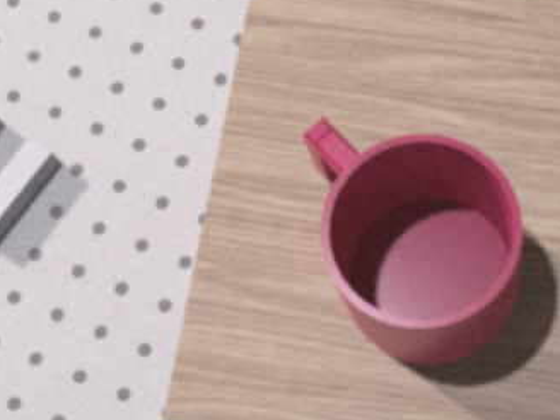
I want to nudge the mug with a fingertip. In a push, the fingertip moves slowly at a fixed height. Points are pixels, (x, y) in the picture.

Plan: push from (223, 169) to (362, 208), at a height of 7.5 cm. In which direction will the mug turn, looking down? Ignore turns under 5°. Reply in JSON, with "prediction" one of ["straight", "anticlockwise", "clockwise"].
{"prediction": "straight"}
